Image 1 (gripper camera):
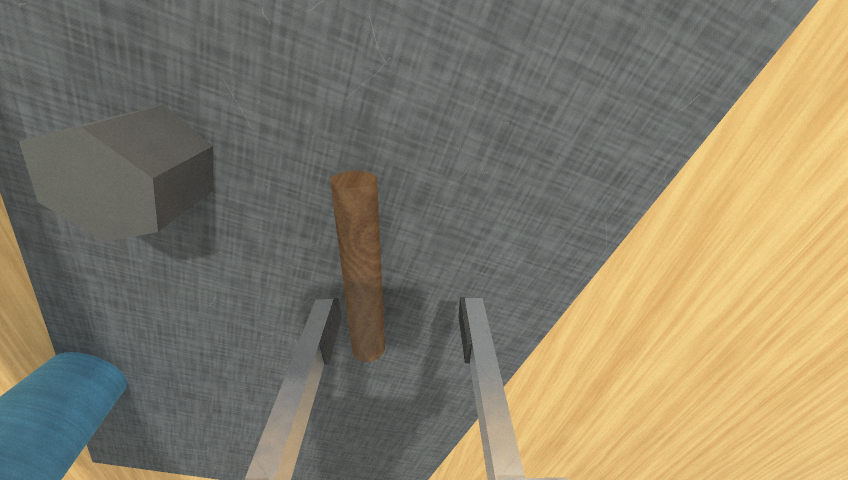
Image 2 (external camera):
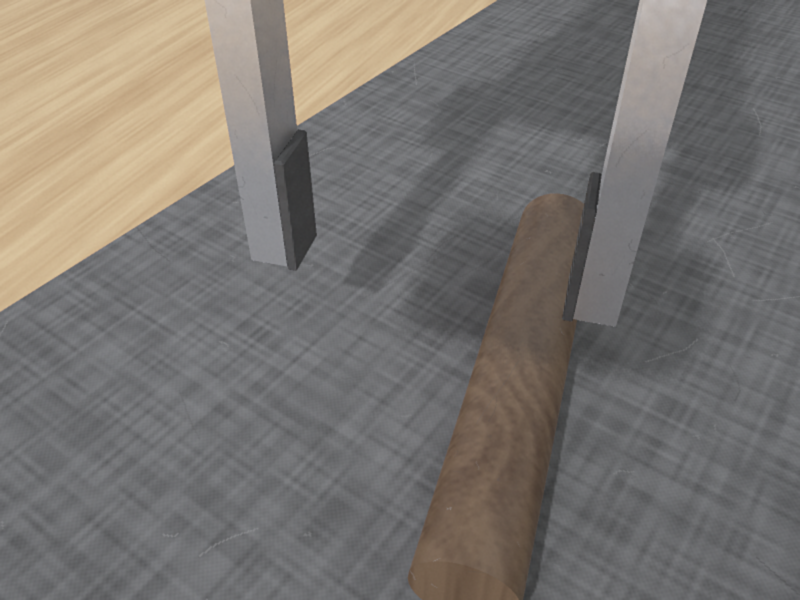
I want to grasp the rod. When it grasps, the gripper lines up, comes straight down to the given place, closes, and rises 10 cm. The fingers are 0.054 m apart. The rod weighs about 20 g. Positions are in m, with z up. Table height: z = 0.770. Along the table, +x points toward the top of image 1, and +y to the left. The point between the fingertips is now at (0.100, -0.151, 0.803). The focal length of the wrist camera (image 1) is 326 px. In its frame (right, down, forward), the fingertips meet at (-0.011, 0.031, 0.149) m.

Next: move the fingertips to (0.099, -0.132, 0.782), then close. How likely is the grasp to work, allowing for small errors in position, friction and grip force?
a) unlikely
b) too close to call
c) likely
b

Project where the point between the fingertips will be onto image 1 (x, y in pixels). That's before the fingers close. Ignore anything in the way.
(363, 279)

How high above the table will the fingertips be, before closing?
0.012 m

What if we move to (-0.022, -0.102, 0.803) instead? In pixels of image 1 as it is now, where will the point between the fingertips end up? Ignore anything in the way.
(332, 445)

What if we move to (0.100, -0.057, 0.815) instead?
(174, 328)
